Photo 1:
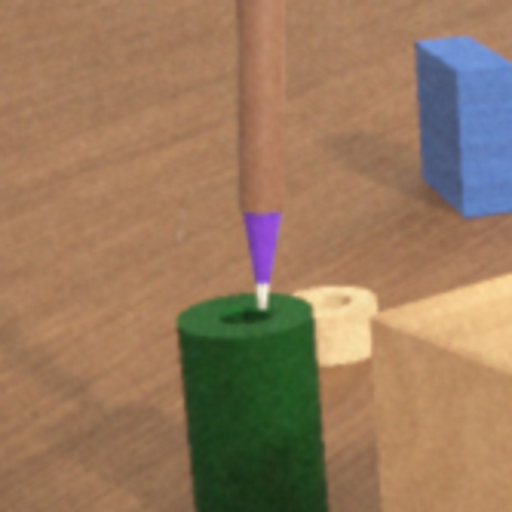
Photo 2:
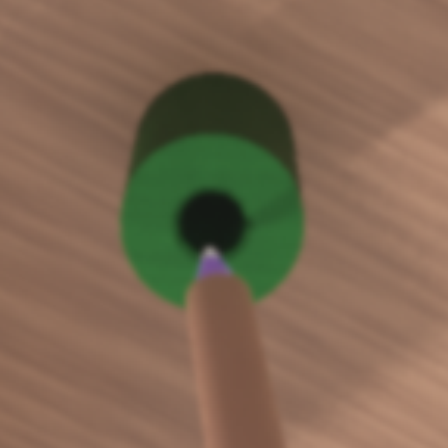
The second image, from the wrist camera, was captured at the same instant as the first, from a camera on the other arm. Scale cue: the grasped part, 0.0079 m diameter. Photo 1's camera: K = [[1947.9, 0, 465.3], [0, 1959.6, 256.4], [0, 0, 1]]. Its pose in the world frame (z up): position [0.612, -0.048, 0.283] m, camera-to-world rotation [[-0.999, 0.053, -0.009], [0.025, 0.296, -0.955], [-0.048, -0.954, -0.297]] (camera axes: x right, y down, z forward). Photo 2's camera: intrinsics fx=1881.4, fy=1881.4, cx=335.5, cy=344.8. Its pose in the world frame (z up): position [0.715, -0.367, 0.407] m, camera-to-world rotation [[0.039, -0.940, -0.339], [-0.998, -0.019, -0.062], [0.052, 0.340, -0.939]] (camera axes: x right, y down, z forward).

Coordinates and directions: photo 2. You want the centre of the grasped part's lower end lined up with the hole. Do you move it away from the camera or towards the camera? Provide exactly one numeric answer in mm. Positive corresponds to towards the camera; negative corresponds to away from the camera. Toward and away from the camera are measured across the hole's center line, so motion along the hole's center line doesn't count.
3.1
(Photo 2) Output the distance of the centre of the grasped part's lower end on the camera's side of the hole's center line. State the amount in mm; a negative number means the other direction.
-3.1
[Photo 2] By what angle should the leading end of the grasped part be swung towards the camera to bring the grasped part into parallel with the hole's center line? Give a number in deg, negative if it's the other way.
-4
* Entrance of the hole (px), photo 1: (245, 314)
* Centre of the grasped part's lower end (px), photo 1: (262, 307)
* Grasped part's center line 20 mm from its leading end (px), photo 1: (261, 192)
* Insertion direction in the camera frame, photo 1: [0.05, 0.95, 0.30]
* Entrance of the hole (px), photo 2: (212, 225)
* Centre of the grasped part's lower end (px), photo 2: (209, 251)
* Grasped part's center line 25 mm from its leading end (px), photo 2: (223, 328)
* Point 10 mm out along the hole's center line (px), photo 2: (211, 248)
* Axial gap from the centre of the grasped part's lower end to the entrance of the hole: 1.2 mm
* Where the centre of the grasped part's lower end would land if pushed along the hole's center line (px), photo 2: (209, 248)
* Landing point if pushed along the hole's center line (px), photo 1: (262, 314)
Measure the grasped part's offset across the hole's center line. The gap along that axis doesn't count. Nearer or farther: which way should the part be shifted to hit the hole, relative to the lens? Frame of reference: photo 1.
Farther
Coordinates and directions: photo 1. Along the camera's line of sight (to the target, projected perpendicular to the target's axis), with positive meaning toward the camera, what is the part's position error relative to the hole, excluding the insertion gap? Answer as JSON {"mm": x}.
{"mm": 0.6}
